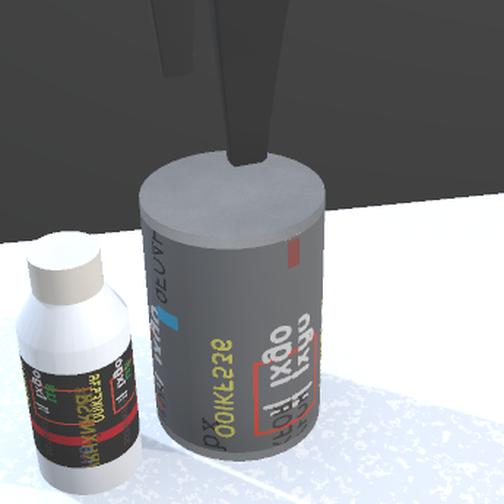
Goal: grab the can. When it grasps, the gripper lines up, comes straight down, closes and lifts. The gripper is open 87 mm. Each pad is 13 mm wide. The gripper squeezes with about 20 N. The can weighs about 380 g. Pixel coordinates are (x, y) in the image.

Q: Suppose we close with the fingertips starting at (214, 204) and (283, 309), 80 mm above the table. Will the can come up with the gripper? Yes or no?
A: Yes
